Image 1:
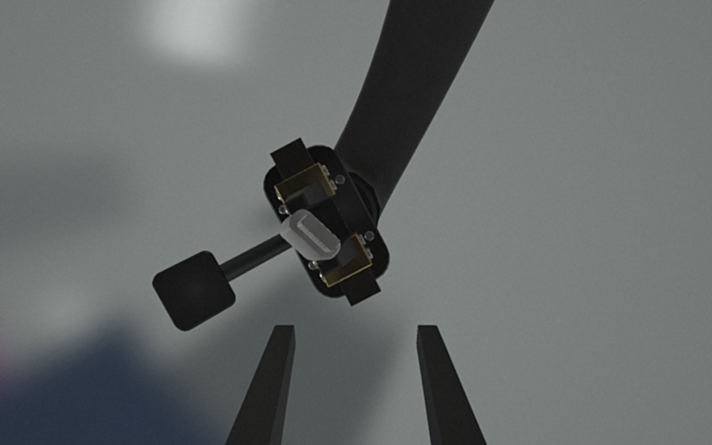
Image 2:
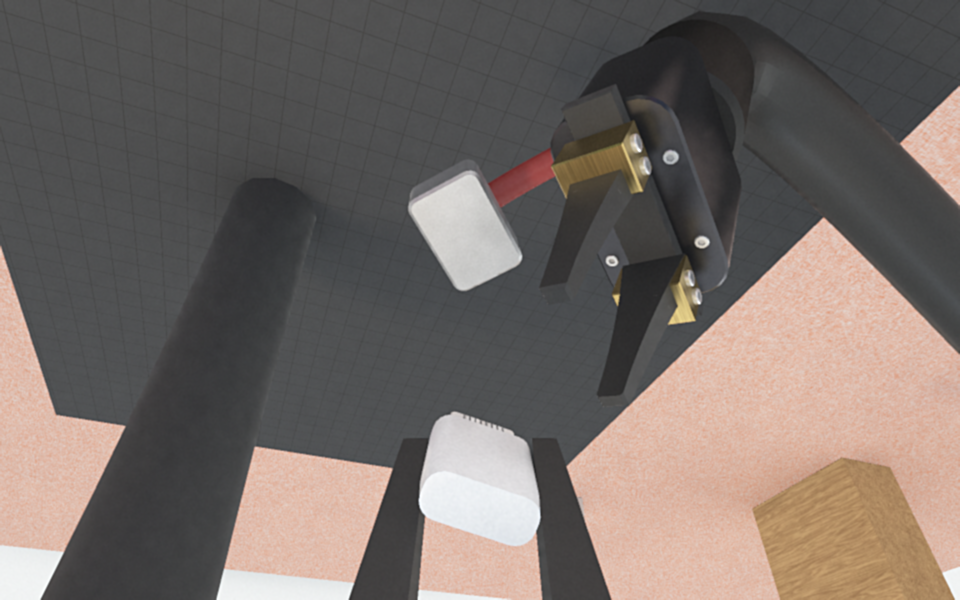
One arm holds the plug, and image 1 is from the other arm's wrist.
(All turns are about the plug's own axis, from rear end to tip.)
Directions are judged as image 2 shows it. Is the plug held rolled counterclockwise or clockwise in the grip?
Clockwise
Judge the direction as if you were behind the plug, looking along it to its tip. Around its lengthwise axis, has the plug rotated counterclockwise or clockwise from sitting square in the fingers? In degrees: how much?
Clockwise, 20°
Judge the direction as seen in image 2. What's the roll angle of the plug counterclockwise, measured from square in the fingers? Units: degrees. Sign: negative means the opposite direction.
-20
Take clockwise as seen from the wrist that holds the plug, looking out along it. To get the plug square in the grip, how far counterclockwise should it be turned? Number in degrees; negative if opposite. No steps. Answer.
20
